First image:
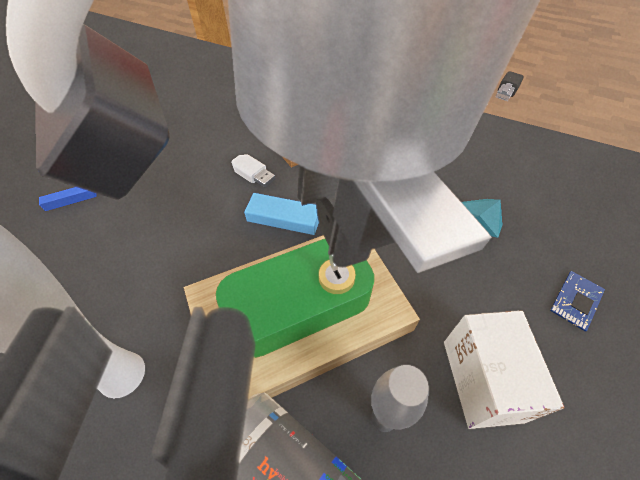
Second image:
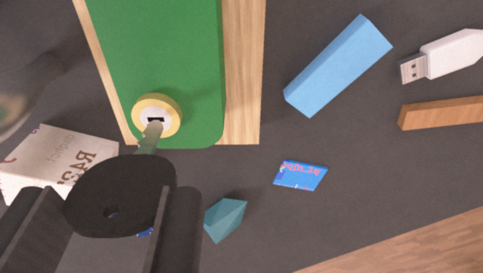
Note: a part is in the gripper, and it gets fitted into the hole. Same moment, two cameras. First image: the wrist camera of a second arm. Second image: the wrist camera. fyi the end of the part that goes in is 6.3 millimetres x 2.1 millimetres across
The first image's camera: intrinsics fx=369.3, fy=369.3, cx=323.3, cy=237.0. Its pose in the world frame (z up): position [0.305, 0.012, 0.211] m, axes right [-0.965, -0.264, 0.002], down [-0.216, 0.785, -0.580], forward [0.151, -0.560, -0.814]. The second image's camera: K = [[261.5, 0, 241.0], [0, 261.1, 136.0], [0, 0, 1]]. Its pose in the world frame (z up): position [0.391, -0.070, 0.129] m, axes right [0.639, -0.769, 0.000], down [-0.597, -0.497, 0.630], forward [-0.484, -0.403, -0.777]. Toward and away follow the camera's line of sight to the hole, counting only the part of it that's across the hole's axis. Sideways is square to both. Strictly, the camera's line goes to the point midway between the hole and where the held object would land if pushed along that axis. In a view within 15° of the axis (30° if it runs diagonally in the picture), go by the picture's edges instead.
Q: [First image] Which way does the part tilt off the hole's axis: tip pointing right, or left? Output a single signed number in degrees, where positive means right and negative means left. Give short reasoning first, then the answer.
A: Tip at (334, 268)
30 mm back along its center line: (332, 235)
If it were straight, that would be at (335, 234)
The difference has a component of 3.4 px left
At about 2.25 px/mm, that's 3.4 / 2.25 = 1.5 mm
Its tail end leans asin(1.5 / 30) = 3° that way, so its tip points right
Final answer: 3
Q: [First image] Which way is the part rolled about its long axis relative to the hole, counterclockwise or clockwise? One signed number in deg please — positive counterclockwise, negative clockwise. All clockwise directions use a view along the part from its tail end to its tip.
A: 0
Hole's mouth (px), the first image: (337, 273)
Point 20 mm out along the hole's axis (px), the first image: (338, 252)
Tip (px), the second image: (156, 122)
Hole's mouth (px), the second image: (155, 119)
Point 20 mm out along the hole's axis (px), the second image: (140, 154)
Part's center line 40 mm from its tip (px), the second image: (117, 206)
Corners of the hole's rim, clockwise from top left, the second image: (146, 117), (163, 116), (164, 122), (148, 122)
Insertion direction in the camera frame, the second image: [0.00, -0.63, 0.78]
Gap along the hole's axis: 3.4 mm
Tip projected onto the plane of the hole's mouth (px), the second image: (158, 117)
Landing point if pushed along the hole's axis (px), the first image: (334, 272)
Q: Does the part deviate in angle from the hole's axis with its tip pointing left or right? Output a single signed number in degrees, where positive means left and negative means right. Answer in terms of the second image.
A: -1
